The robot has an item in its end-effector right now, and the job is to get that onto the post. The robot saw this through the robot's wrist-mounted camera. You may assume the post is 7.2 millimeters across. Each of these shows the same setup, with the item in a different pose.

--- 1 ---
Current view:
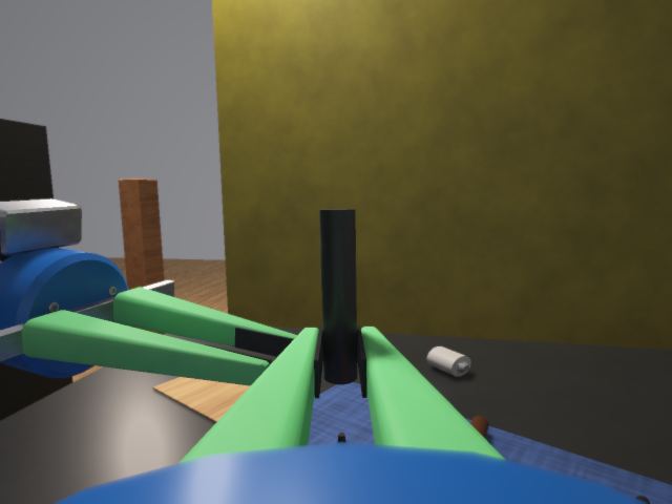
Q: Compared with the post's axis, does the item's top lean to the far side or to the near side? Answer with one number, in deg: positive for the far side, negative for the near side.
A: 0
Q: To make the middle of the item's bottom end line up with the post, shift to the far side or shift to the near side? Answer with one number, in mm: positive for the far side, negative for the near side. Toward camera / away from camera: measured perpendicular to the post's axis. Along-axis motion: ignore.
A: 0.3
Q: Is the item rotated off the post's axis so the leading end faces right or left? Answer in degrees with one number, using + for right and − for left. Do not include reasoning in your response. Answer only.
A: 0
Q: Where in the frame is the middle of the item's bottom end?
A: x=340, y=377
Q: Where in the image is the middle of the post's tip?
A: x=341, y=434
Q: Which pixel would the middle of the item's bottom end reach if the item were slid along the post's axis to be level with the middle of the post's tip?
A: x=341, y=435
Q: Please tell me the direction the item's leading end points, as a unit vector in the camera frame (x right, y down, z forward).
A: [0.02, 0.99, 0.13]

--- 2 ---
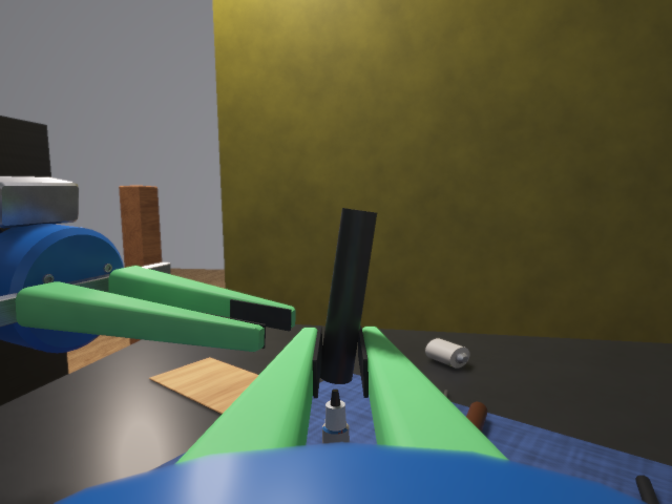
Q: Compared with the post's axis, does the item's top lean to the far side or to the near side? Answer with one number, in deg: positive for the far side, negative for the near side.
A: 0
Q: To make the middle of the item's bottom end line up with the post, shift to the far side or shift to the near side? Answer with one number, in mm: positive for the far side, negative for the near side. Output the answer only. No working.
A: 1.3
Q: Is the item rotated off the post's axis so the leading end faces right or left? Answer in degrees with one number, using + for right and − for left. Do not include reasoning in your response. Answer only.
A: -9
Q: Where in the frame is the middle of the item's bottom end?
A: x=335, y=377
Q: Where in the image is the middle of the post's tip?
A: x=335, y=390
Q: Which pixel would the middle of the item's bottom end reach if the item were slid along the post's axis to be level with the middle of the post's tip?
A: x=335, y=391
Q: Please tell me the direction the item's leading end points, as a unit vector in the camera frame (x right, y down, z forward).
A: [-0.14, 0.98, 0.11]

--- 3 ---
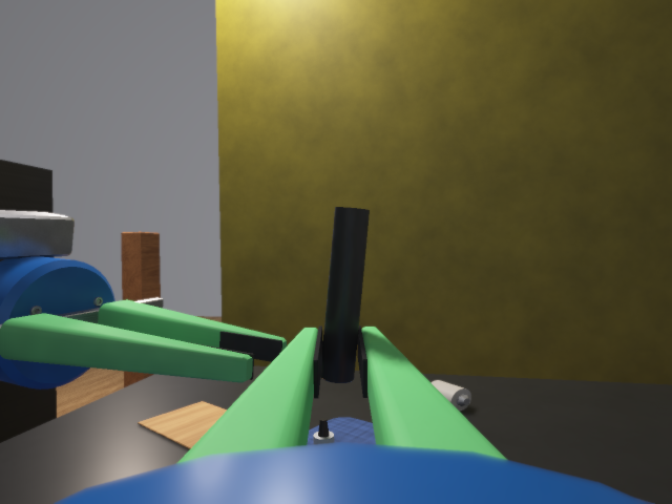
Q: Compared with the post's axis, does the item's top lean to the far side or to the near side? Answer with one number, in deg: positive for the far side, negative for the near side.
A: -3
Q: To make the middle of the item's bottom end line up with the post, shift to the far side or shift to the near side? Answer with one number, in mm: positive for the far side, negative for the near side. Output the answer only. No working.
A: -4.0
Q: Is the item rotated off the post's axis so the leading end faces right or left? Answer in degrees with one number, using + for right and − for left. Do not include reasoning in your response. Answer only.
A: -6
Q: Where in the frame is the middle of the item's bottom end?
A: x=337, y=377
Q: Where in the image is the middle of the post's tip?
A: x=323, y=419
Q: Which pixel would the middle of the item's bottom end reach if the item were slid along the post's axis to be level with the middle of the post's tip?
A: x=337, y=414
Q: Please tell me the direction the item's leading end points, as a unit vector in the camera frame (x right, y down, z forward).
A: [-0.09, 1.00, 0.04]

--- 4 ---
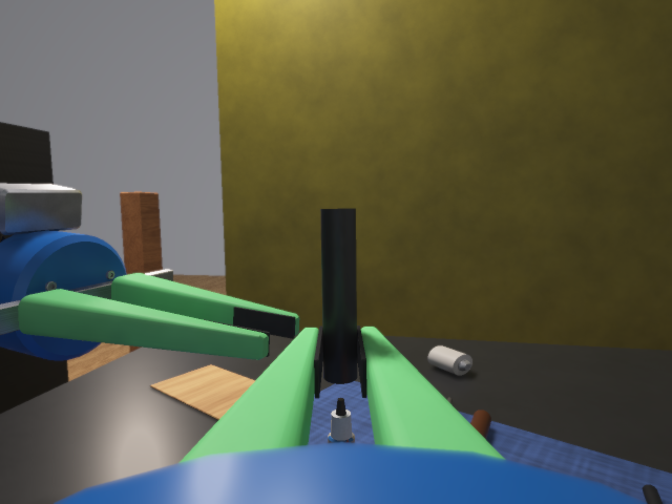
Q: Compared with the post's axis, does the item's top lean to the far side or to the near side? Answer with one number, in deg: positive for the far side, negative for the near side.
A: 0
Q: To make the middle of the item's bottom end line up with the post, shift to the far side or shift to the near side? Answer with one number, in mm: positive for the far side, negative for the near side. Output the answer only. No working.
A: 0.0
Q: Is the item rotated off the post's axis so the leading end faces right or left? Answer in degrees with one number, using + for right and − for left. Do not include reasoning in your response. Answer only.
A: 0
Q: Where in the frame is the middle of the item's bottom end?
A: x=340, y=377
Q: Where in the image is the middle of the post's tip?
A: x=340, y=399
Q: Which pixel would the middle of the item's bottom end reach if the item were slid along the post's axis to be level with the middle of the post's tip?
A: x=340, y=399
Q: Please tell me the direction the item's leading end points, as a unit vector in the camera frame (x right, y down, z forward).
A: [0.01, 1.00, 0.10]

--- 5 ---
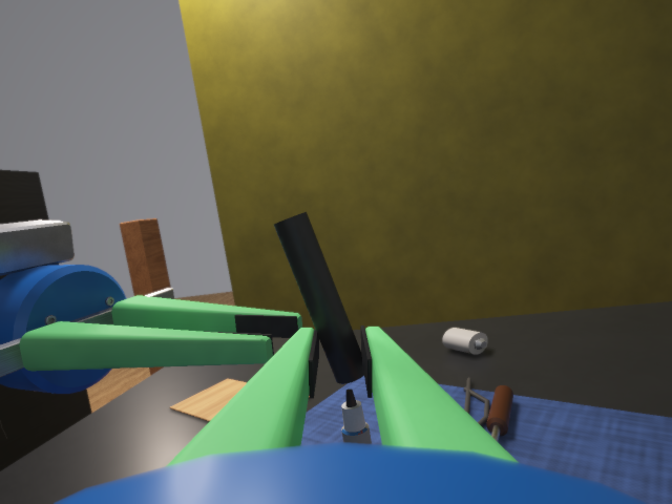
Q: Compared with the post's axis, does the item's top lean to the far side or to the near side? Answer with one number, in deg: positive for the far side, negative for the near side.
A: 0
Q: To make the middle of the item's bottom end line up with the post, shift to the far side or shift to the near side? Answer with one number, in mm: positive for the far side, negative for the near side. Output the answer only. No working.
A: -2.4
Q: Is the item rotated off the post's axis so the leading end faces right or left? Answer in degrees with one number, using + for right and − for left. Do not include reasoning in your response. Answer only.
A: 12
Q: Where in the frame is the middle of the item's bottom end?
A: x=352, y=375
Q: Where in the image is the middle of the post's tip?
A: x=349, y=390
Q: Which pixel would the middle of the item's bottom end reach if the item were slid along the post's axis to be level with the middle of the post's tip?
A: x=354, y=386
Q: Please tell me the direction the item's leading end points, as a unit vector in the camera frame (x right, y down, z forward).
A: [0.36, 0.93, 0.09]

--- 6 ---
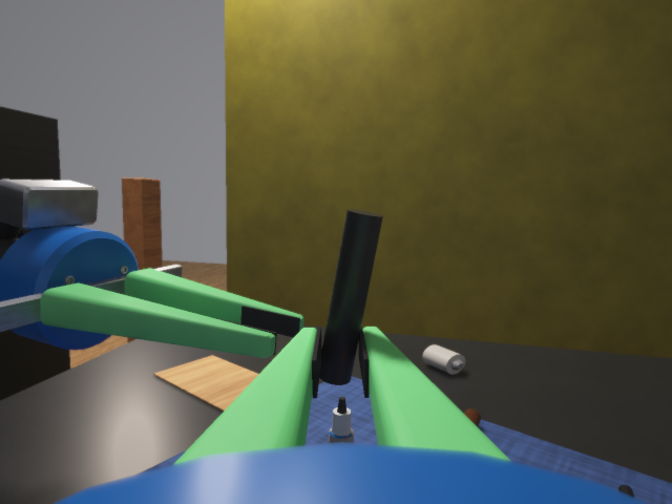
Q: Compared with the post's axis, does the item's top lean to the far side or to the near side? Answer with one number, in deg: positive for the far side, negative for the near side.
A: -5
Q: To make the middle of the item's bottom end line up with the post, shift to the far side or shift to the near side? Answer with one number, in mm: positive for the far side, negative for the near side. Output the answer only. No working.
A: 11.0
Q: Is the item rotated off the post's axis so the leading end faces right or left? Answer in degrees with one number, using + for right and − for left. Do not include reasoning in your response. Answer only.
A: -9
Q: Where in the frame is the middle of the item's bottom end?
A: x=334, y=376
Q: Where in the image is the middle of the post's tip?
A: x=342, y=398
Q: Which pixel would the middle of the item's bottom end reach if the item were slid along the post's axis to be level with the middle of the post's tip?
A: x=333, y=413
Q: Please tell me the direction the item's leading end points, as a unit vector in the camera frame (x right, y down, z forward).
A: [-0.17, 0.97, 0.20]

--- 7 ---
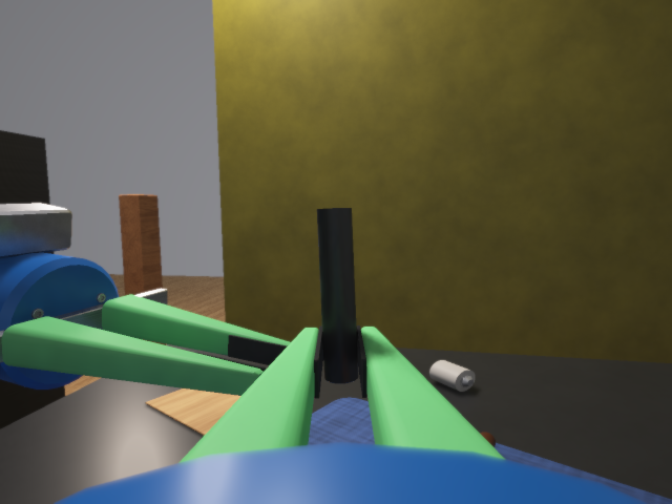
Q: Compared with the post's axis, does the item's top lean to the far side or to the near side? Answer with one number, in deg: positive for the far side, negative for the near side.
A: 1
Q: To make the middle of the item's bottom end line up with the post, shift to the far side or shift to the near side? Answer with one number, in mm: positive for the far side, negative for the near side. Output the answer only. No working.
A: -9.5
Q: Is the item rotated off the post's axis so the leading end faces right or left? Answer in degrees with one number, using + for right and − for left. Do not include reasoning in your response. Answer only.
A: 2
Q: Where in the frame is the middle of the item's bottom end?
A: x=341, y=377
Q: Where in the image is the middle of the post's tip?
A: x=340, y=447
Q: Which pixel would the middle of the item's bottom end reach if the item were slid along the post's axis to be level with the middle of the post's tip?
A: x=342, y=431
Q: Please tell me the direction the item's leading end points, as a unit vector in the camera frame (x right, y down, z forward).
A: [0.04, 1.00, 0.07]

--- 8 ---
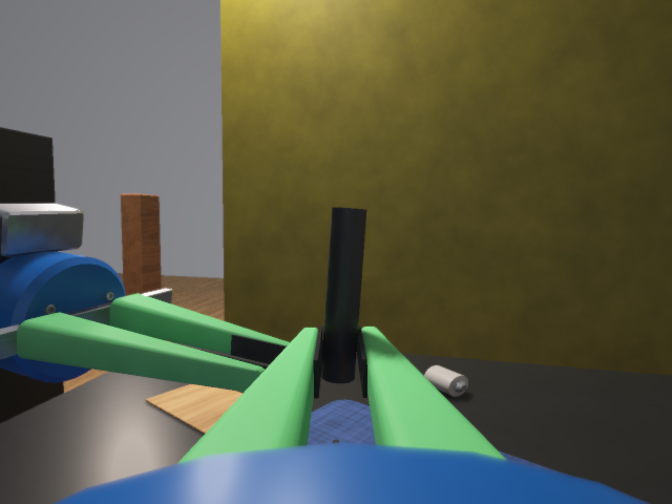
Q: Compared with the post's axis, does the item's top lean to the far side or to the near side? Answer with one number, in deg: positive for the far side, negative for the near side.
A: 1
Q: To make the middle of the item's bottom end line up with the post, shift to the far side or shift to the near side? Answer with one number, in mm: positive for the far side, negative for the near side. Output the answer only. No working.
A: -0.1
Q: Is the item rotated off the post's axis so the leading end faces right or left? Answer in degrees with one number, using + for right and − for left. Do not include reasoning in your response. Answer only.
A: -3
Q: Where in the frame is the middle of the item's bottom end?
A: x=337, y=377
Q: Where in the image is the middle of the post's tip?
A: x=335, y=441
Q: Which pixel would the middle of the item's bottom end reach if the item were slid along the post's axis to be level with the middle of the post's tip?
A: x=336, y=441
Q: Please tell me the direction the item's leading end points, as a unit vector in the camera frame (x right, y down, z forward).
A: [-0.07, 1.00, 0.06]
